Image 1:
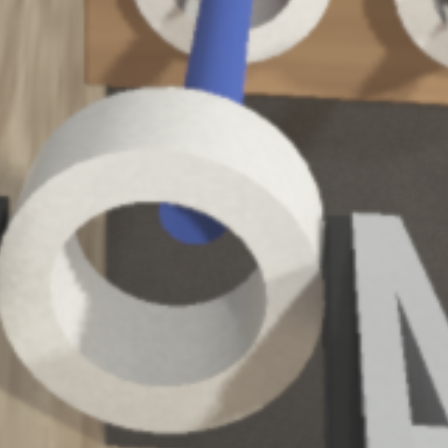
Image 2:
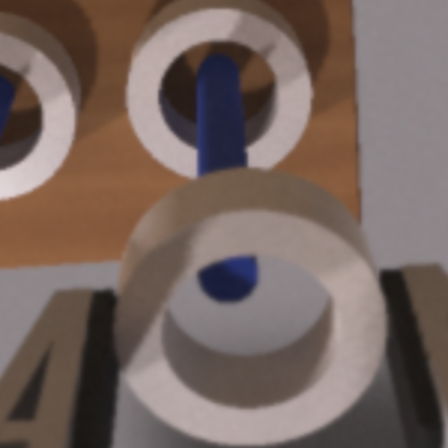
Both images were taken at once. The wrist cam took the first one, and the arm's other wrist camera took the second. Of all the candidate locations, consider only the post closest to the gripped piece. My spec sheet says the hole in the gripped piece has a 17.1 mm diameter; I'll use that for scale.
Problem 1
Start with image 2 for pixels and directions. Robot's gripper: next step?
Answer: It's lined up and straight, so push it straight on.
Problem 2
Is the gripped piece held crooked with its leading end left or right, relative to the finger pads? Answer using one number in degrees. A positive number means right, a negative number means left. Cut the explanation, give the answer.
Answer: 0
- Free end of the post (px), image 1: (195, 213)
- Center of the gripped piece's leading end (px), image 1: (171, 221)
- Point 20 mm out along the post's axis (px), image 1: (171, 375)
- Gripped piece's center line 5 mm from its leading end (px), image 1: (165, 257)
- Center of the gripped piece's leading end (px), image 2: (247, 283)
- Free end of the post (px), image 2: (228, 277)
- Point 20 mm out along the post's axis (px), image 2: (232, 385)
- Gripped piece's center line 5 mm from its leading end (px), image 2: (249, 308)
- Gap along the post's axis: 2 mm
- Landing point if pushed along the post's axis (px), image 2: (246, 276)
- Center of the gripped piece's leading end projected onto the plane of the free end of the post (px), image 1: (173, 211)
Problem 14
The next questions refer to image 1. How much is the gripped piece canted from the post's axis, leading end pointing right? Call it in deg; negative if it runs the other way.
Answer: 0
